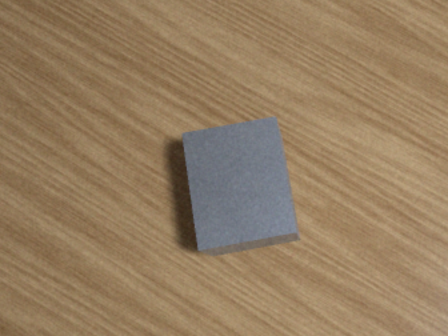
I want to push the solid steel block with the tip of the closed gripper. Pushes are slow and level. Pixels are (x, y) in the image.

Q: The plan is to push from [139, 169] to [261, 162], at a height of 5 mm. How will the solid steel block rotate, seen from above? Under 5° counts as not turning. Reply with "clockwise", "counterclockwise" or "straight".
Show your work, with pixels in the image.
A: In the image, it goes mostly right.
The center of mass is at [243, 188]. Projected to the push's height, it's at [246, 192].
The push's line passes above the center of mass.
Pushing right, above the center of mass, turns it clockwise.
Answer: clockwise
